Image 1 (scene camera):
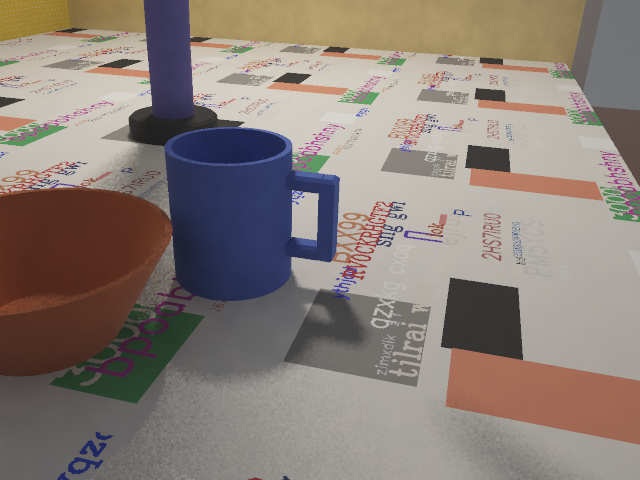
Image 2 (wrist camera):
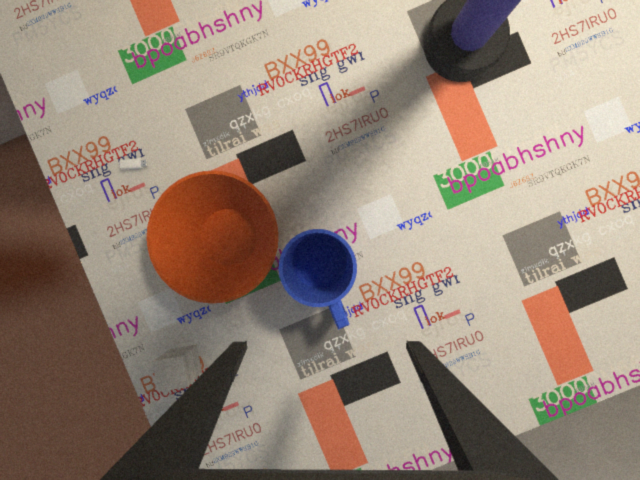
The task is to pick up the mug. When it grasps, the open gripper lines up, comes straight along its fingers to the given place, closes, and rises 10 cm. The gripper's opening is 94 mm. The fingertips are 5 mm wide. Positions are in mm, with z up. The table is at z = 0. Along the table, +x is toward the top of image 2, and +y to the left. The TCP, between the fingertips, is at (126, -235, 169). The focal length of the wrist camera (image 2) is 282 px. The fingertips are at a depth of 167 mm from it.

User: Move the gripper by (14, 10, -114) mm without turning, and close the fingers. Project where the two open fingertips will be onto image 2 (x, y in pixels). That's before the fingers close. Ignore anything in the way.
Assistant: (268, 287) and (362, 287)

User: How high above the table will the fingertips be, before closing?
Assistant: 55 mm

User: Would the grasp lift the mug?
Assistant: Yes.
